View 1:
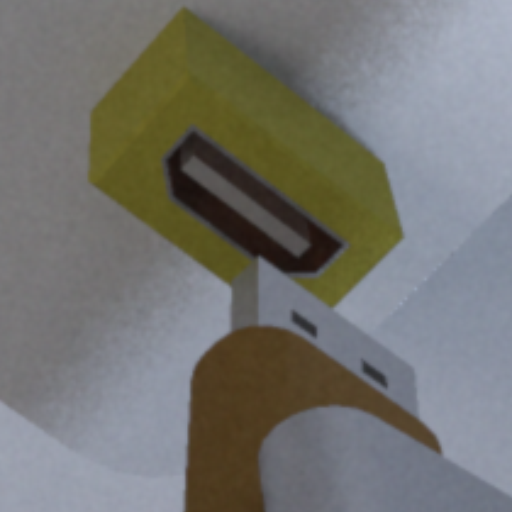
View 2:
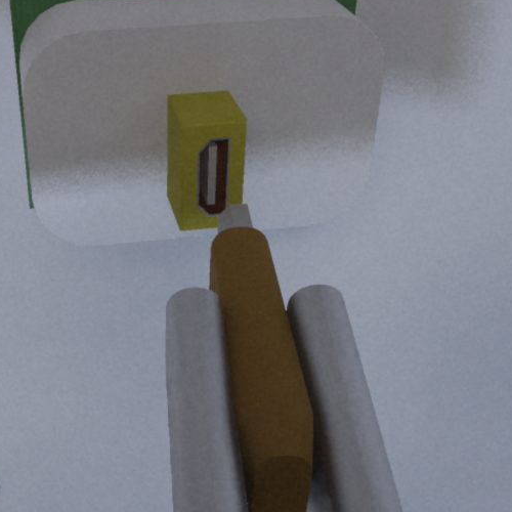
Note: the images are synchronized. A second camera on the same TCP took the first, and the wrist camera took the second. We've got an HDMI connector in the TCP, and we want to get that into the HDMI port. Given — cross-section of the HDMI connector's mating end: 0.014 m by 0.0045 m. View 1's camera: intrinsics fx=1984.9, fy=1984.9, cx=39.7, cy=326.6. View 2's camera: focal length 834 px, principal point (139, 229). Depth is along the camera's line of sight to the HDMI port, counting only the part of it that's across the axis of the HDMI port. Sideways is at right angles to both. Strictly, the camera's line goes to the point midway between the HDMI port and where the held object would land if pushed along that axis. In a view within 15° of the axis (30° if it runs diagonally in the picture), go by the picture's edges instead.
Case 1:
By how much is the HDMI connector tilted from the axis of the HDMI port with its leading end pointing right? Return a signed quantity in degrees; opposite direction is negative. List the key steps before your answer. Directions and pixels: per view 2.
Leading end at (230, 240)
50 mm back along its center line: (279, 490)
If it were straight, that would be at (340, 475)
The difference has a component of 61.2 px left
At about 8.96 px/mm, that's 61.2 / 8.96 = 6.8 mm
Its back end leans asin(6.8 / 50) = 8° that way, so its leading end points right
Answer: +8
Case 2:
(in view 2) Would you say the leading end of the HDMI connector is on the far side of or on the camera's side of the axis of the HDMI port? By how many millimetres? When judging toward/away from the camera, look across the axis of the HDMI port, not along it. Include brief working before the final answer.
View 2: leading end at (230, 240), HDMI port at (213, 178)
View 1: leading end at (314, 331), HDMI port at (247, 211)
Let g be the gap along the axis, d the offset away from view 2's camera, and s the offset to the right in view 2
s ≈ -1.8 mm
In view 2 it looks 10.3 mm out along the axis: 0.51 g + 0.86 d + 0.01 s = 10.3
In view 1 it looks 3.6 mm across the axis (right is positive): 0.92 d + 0.4 s = 3.6
Solving: g = 12.3 mm, d = 4.7 mm
Answer: 4.7 mm to the far side
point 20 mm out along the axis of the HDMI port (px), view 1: (263, 349)
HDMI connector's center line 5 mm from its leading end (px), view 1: (316, 376)
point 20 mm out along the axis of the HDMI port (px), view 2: (242, 239)
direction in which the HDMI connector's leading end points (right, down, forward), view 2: [-0.02, -0.55, 0.84]
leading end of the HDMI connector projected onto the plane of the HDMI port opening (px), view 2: (213, 203)
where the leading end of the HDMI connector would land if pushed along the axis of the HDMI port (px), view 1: (301, 248)
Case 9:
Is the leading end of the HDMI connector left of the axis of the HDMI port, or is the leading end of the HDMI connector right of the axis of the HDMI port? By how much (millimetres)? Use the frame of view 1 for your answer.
3.5 mm right
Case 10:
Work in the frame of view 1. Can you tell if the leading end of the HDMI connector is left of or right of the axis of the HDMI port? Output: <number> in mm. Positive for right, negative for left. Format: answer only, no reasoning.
+3.5
